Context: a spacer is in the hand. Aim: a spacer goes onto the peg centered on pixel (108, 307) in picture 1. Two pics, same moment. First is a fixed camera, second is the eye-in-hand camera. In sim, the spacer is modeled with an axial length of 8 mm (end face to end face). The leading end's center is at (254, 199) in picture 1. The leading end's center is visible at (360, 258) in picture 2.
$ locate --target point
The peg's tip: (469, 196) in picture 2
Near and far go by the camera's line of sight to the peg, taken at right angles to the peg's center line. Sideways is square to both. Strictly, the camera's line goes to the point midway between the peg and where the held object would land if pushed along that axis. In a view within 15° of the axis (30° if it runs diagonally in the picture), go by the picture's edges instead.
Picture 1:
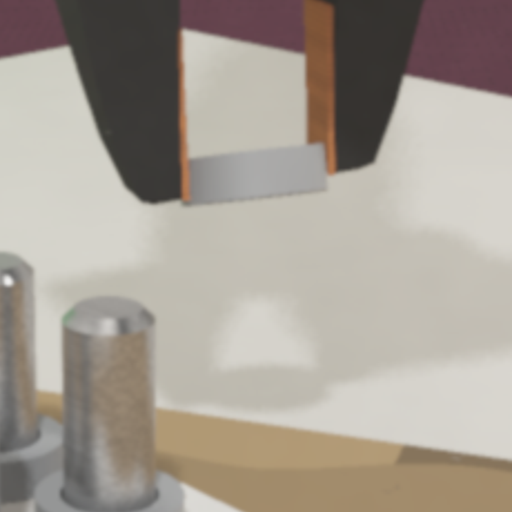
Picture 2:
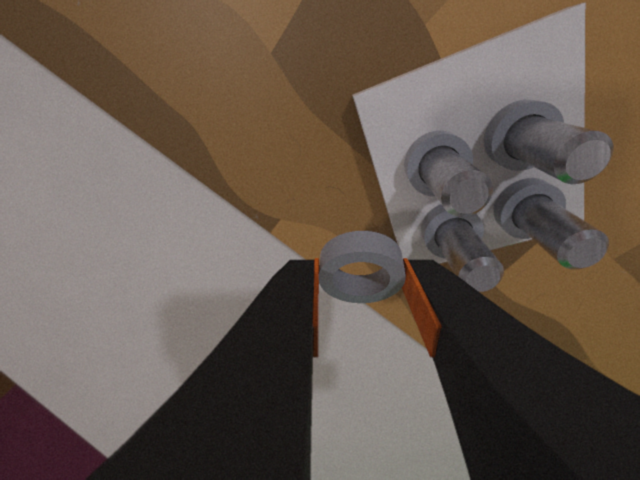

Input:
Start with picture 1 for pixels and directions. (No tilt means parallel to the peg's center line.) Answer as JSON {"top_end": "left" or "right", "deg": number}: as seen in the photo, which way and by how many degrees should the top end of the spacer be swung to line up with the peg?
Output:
{"top_end": "right", "deg": 6}
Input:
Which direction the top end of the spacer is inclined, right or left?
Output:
It is inclined to the left.
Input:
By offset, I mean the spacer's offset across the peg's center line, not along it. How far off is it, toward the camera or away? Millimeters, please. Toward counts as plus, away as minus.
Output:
-27.1 mm
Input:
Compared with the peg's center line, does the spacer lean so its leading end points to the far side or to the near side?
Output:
near side
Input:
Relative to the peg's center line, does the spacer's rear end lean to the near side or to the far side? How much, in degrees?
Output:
far side, 17°
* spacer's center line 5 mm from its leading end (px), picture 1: (251, 169)
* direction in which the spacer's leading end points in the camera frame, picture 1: [0.11, 0.99, 0.02]
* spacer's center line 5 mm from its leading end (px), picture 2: (360, 272)
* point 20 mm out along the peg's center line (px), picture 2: (498, 226)
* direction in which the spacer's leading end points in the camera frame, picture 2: [0.06, -0.73, 0.68]
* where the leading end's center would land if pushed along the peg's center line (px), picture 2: (358, 242)
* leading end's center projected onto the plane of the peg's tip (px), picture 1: (253, 255)
